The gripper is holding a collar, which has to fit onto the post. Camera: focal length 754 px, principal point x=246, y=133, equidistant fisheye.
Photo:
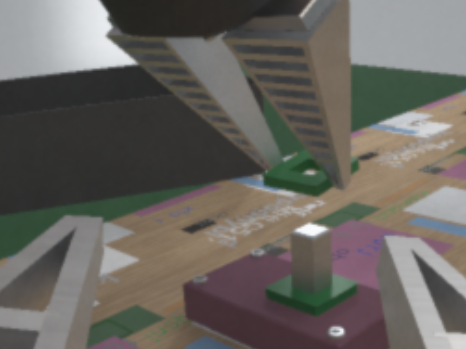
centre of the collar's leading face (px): x=312, y=177
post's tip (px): x=311, y=229
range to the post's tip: 30.9 cm
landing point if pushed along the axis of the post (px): x=313, y=229
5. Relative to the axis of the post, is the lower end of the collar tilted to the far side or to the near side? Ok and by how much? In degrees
far side, 5.3°
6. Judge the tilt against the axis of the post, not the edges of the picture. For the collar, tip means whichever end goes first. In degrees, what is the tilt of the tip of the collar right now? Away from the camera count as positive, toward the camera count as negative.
+5.3°
